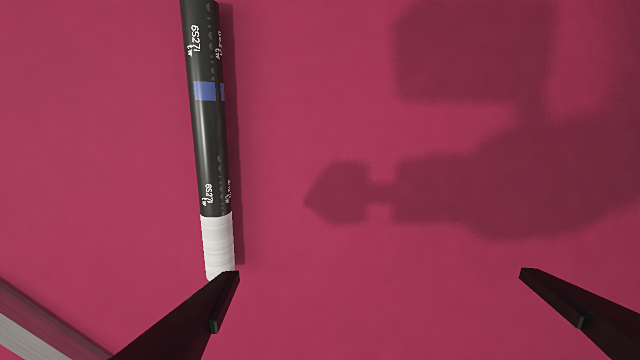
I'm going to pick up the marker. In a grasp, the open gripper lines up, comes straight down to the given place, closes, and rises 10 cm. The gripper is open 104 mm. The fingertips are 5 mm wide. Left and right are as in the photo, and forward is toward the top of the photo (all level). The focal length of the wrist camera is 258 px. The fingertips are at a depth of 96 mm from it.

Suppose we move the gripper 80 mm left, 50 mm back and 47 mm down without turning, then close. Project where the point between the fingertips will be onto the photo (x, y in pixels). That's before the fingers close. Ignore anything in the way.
(223, 295)

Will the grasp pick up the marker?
No.
